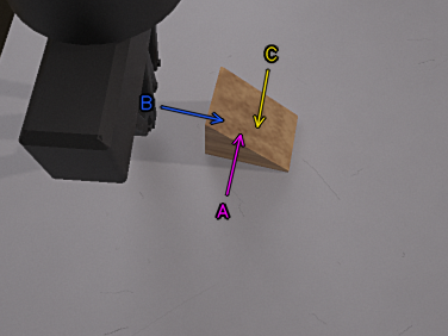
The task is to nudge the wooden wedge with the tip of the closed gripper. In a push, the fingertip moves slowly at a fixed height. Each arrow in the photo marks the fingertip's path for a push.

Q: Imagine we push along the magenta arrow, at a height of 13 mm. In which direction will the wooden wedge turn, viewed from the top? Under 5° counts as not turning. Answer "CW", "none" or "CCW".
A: none
